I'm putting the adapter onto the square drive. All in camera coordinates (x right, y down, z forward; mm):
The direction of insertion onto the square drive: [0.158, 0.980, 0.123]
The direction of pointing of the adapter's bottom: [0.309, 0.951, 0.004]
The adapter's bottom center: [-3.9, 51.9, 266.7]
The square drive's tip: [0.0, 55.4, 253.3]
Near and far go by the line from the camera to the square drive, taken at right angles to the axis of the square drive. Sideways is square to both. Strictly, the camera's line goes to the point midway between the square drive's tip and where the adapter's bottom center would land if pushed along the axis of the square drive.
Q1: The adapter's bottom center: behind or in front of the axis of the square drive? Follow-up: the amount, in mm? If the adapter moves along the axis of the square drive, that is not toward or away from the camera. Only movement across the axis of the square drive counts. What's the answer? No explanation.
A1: behind, 14 mm
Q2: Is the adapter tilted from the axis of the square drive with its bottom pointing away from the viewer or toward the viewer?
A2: toward
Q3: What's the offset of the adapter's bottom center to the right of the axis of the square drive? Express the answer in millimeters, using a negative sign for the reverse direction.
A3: -3
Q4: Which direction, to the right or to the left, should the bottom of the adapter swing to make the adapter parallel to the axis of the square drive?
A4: left
